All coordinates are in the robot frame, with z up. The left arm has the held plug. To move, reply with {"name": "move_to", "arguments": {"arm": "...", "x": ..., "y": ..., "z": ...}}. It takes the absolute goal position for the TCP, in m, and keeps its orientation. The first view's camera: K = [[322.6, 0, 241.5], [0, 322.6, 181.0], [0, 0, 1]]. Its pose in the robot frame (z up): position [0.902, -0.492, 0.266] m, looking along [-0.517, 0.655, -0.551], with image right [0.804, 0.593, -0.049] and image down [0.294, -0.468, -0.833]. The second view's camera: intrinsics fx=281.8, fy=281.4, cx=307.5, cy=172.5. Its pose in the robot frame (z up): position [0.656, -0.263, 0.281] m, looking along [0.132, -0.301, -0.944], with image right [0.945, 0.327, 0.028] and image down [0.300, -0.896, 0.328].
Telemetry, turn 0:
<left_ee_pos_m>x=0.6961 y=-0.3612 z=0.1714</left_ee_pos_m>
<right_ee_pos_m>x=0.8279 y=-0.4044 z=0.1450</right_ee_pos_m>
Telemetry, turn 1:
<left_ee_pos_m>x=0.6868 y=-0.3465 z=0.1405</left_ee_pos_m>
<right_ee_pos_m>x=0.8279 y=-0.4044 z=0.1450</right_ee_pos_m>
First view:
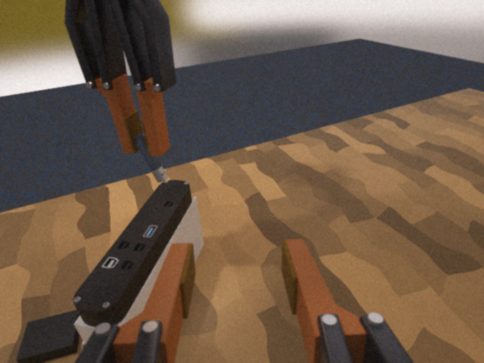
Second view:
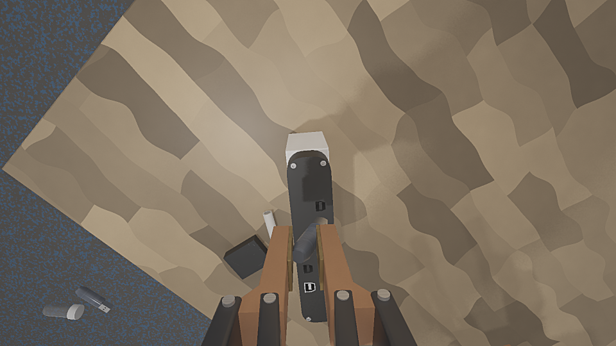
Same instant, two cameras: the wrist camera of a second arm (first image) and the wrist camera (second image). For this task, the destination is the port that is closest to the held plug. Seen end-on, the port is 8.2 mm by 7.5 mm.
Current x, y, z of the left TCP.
x=0.6868 y=-0.3465 z=0.1405
